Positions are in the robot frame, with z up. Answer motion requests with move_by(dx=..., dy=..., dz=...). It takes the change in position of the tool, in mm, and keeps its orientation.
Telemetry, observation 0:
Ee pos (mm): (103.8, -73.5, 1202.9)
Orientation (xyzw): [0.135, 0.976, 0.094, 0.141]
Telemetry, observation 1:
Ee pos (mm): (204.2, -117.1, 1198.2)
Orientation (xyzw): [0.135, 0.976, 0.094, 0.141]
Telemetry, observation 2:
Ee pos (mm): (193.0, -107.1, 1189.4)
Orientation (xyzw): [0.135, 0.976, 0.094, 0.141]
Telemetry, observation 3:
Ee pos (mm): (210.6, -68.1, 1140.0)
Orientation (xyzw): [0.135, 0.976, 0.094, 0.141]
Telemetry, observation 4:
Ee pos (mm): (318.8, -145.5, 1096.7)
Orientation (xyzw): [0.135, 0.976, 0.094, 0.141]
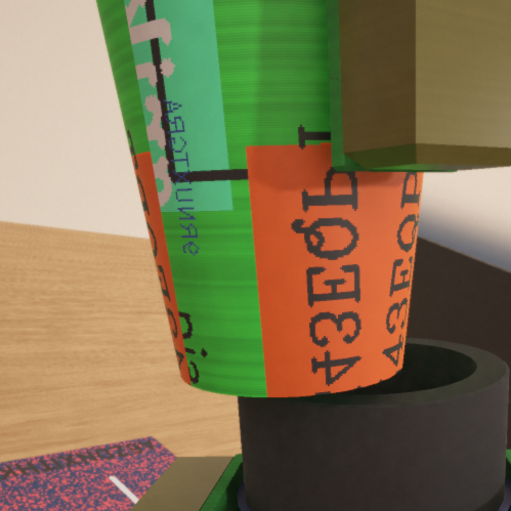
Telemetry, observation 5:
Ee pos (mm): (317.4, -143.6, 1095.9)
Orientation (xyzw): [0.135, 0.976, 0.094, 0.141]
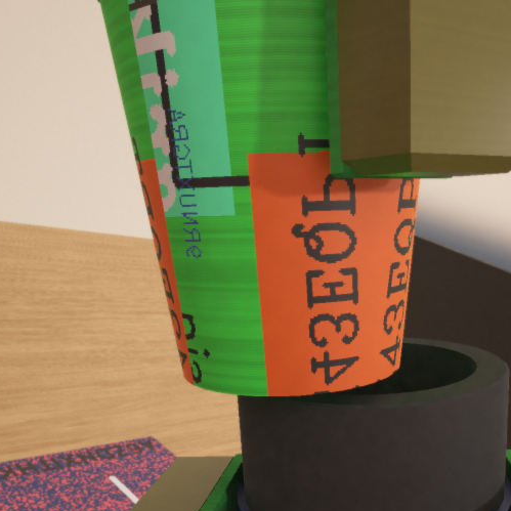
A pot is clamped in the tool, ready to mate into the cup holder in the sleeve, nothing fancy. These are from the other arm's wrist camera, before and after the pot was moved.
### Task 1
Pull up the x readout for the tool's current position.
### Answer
317.4

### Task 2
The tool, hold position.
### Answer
move_by(dx=0.0, dy=0.0, dz=0.0)

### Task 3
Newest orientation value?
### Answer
[0.135, 0.976, 0.094, 0.141]

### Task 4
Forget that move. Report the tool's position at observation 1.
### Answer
(204.2, -117.1, 1198.2)
